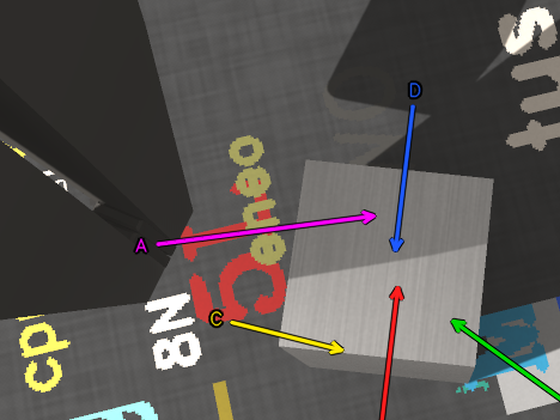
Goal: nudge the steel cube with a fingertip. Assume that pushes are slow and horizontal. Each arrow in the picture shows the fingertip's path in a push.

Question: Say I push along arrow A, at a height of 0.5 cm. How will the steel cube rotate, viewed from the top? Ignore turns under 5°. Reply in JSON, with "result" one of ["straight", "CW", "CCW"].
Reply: {"result": "CW"}
